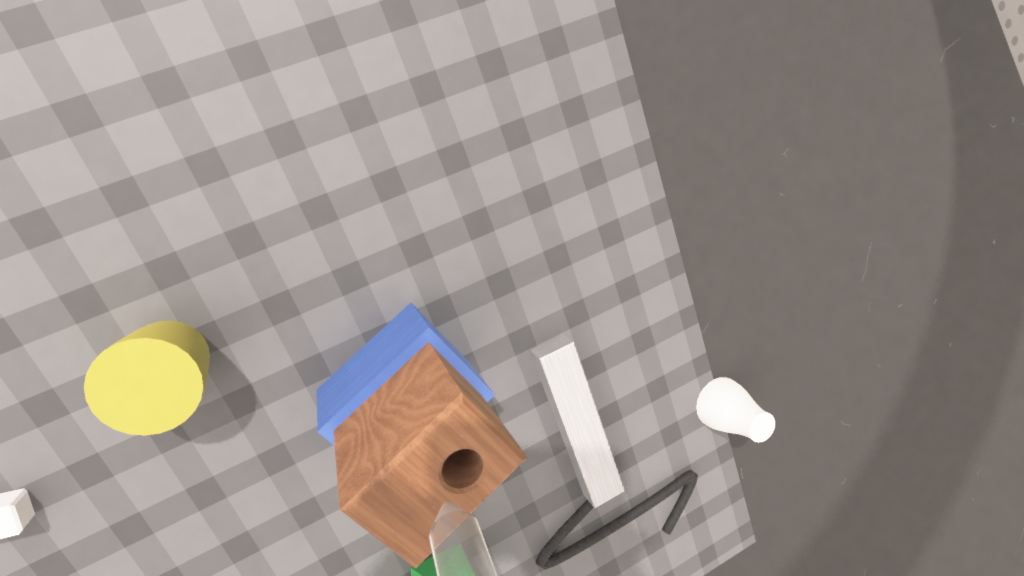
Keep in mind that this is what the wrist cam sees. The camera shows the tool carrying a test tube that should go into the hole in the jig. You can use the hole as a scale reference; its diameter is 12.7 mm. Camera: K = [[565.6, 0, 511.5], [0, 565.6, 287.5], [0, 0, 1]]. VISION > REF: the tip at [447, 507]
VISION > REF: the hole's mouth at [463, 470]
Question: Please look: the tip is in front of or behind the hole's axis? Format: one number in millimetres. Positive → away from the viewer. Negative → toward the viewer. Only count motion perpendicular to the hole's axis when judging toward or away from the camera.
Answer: -5.3
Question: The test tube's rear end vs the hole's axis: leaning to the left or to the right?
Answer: Left
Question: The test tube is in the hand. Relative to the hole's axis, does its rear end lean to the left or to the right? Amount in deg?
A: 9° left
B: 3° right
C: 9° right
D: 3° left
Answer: D
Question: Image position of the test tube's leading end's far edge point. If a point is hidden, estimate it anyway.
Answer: [449, 511]
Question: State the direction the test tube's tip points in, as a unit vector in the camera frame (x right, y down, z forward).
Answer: [-0.27, -0.22, 0.94]
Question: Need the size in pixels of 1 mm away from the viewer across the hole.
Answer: 3.0
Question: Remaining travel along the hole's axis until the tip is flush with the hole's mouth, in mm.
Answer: 19.6 mm
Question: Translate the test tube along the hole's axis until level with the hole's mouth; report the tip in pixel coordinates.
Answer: [432, 469]
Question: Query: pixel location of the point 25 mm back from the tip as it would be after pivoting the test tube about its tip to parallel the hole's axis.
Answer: [472, 572]
